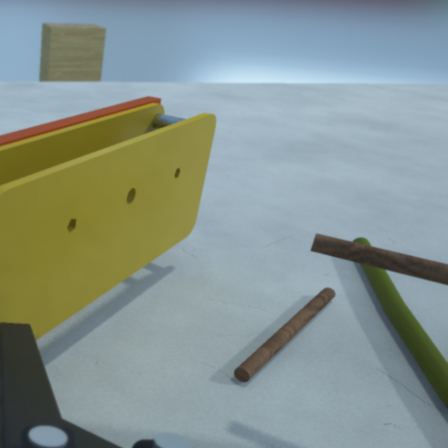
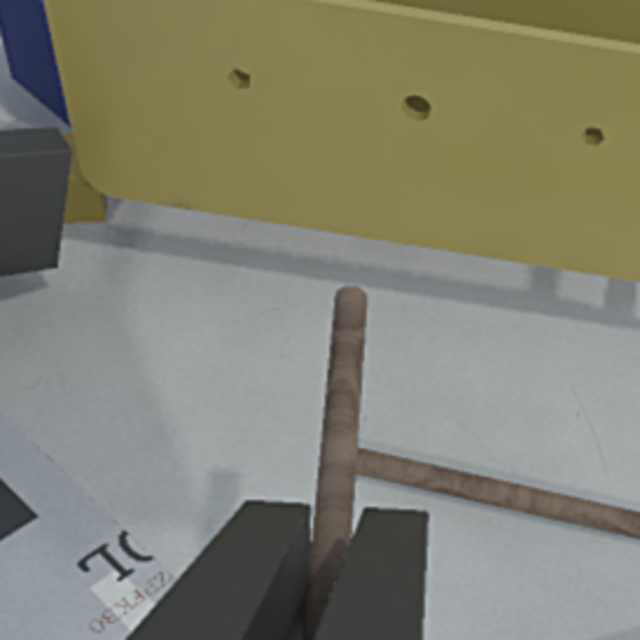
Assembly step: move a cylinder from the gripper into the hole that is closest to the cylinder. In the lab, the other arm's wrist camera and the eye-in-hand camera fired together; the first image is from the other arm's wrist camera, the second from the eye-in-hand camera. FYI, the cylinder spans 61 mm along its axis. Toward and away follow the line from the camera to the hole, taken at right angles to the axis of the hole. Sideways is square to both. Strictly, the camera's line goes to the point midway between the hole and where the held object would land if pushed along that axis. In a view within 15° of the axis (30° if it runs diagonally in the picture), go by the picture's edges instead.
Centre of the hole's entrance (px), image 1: (131, 196)
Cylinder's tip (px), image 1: (313, 242)
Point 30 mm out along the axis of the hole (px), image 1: (241, 229)
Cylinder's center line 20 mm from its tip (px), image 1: (421, 268)
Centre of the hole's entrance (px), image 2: (416, 108)
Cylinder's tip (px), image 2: (351, 297)
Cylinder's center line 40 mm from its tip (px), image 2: (328, 575)
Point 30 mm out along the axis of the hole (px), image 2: (375, 232)
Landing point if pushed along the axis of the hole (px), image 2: (418, 96)
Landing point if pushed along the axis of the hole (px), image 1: (132, 188)
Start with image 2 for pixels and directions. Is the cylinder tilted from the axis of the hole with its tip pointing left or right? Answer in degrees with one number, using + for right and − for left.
-9
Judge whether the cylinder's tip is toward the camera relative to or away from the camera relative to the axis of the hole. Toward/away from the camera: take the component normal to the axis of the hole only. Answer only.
Toward
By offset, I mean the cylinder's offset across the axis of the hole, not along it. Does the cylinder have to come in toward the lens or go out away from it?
out
